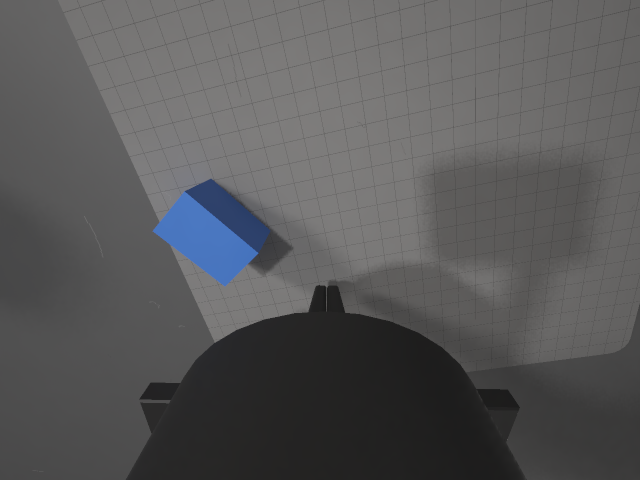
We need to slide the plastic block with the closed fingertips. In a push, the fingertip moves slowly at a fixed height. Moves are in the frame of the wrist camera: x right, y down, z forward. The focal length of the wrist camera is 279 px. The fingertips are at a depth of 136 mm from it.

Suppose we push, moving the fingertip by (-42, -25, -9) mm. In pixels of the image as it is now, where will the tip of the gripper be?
(234, 238)

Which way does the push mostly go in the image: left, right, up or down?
left

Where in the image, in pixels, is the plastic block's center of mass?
(217, 230)

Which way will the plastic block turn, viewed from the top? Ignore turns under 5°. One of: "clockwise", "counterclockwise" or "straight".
straight

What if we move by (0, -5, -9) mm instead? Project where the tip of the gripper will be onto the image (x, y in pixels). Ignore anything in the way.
(327, 282)

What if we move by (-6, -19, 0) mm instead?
(314, 251)
